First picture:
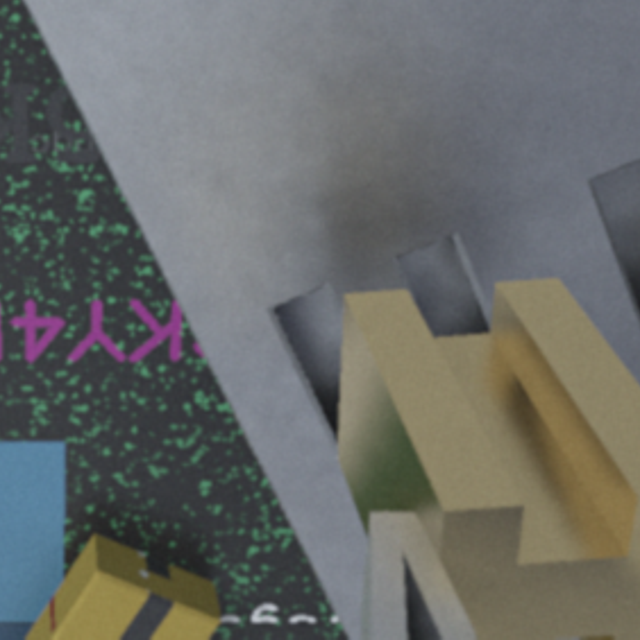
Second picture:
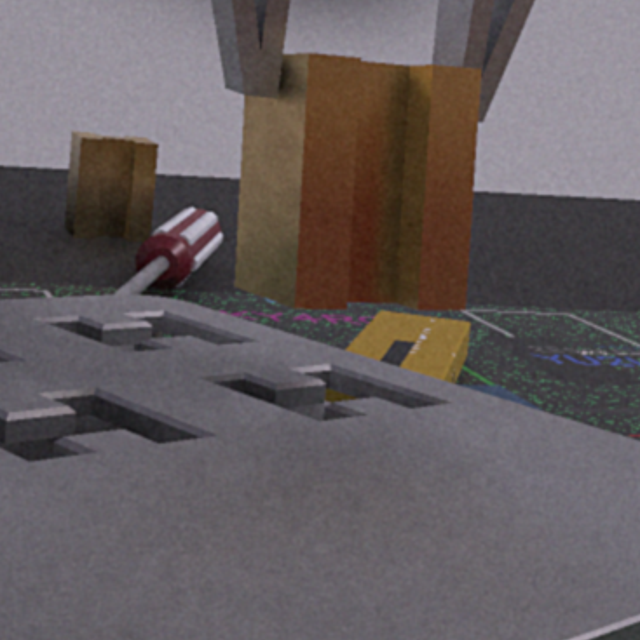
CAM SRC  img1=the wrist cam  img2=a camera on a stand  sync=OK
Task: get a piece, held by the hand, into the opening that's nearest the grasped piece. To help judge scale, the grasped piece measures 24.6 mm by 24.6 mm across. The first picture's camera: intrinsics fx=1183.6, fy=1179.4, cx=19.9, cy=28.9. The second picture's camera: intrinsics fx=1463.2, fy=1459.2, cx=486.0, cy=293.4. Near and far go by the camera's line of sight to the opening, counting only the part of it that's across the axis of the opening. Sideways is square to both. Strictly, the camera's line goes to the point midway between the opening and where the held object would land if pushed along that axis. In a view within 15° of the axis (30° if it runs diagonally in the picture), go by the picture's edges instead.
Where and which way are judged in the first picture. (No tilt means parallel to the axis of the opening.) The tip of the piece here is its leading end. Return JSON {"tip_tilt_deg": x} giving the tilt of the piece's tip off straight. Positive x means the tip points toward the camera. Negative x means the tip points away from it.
{"tip_tilt_deg": 4}

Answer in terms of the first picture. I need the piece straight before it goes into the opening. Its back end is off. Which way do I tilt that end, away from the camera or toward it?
Toward the camera.

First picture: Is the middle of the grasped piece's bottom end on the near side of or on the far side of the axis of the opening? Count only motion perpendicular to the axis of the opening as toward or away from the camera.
Near side

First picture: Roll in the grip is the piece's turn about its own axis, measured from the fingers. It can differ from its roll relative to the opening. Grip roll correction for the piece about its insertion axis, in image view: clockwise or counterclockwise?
clockwise

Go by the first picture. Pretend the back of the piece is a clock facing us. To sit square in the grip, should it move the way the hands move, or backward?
It should move the way the hands move, 4°.

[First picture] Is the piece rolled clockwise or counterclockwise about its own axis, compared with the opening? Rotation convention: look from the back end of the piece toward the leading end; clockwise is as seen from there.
Clockwise

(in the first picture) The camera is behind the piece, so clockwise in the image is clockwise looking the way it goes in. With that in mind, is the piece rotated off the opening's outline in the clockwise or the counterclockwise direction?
It's rotated off in the clockwise direction.
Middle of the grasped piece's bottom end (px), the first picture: (444, 371)
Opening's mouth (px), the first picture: (395, 348)
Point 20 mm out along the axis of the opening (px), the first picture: (445, 448)
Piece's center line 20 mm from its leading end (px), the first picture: (512, 498)
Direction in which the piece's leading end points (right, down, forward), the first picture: [-0.02, -0.39, 0.92]
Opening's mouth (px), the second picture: (325, 390)
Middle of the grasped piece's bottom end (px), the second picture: (347, 298)
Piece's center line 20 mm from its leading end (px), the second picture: (355, 154)
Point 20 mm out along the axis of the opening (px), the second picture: (340, 254)
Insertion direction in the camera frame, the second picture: [-0.12, 0.98, 0.15]
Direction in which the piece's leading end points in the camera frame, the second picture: [-0.07, 0.99, 0.10]
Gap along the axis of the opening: 15 mm
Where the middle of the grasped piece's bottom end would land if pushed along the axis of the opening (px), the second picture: (336, 402)
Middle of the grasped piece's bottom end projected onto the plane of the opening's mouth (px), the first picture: (405, 302)

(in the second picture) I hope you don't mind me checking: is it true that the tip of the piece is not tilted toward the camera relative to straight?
No

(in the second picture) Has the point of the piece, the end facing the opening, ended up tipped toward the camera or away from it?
Toward the camera
